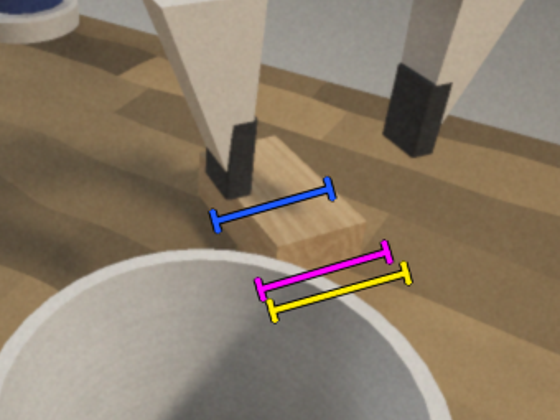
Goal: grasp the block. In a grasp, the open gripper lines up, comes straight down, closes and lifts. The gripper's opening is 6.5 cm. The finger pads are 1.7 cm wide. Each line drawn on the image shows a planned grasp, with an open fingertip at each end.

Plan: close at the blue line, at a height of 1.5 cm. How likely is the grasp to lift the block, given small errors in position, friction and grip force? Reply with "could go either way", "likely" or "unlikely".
likely
